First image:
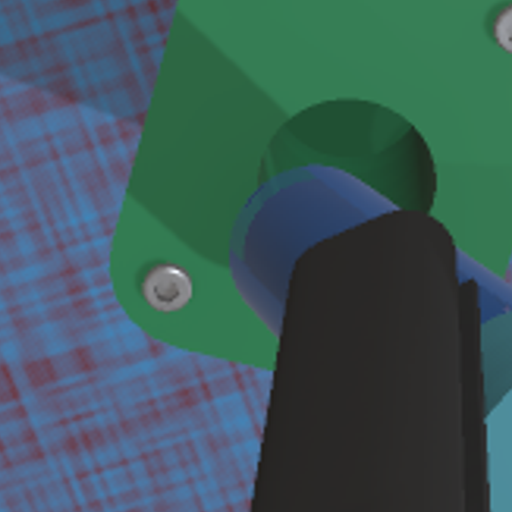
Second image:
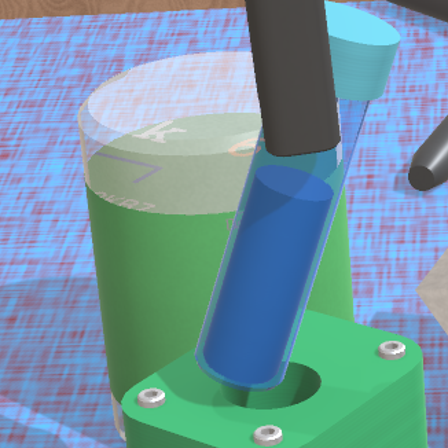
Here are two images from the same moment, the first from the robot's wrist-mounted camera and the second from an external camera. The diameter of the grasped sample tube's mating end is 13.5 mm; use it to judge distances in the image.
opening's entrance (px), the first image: (347, 182)
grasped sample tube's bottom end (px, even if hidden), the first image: (306, 243)
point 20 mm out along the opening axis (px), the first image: (345, 290)
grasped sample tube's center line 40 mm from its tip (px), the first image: (488, 406)
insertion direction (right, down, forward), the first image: [-0.06, -0.25, 0.97]
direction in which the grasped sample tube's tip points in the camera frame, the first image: [-0.36, -0.08, 0.93]
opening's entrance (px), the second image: (270, 384)
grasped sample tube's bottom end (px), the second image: (237, 370)
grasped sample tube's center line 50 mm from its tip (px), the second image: (333, 53)
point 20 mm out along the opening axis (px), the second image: (259, 261)
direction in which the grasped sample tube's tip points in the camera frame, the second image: [-0.26, 0.88, 0.40]
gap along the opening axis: 3.8 mm
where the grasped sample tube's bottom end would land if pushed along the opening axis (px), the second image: (239, 393)
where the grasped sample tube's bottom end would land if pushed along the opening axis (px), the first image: (307, 224)
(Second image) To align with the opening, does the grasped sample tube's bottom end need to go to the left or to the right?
right
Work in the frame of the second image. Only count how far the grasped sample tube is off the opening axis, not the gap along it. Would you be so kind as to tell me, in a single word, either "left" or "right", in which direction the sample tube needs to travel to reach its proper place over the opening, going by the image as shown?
right
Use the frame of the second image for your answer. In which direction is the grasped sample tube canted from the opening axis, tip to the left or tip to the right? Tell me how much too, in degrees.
left, 20°
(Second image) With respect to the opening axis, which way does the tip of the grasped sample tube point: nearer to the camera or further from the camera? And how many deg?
nearer, 1°
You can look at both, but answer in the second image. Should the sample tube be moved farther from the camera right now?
Yes
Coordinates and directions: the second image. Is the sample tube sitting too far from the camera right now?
No
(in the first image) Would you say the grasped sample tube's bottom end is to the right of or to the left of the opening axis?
left
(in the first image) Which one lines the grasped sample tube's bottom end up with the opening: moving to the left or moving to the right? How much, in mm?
right, 3.2 mm
